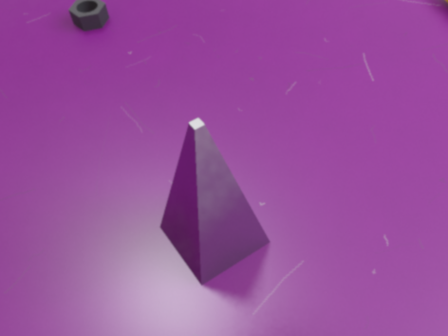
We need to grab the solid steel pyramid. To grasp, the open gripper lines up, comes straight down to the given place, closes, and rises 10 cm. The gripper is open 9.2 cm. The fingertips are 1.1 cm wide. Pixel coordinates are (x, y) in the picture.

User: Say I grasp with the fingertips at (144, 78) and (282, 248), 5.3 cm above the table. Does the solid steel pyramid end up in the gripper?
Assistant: Yes
